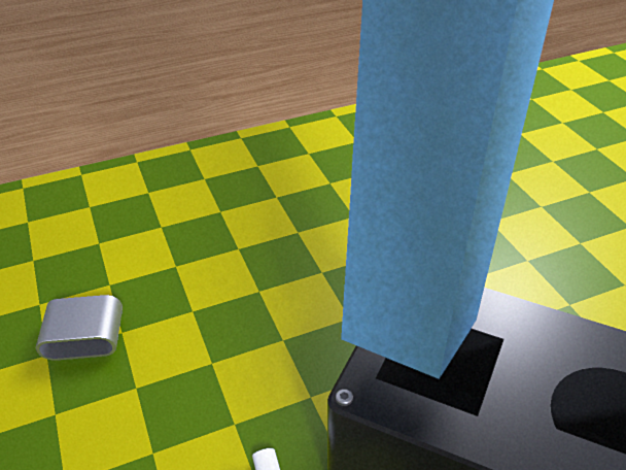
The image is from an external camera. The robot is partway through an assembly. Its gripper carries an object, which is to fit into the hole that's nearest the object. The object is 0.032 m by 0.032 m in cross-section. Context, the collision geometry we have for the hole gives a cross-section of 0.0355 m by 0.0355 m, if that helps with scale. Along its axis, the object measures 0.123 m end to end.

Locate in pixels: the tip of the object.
[410, 329]
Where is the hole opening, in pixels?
[441, 358]
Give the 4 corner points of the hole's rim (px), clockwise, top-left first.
[410, 308], [504, 339], [477, 416], [375, 378]
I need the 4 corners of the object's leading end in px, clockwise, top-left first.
[386, 288], [476, 320], [438, 378], [341, 339]
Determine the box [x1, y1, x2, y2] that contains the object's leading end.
[341, 288, 476, 378]
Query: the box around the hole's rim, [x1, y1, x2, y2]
[375, 308, 504, 416]
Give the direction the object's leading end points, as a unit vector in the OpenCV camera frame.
[-0.03, 0.79, 0.62]
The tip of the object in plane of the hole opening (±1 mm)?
No
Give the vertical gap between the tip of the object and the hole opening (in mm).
22
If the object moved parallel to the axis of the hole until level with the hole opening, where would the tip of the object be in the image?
[403, 371]
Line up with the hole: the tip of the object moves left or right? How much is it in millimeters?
12 mm right
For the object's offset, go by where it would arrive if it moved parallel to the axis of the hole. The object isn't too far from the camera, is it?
No, it isn't.
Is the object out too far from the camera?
No
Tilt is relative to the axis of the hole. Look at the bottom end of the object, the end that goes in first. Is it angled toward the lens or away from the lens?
toward
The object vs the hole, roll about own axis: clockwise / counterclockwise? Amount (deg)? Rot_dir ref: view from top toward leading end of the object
6° clockwise
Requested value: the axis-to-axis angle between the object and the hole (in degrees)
11
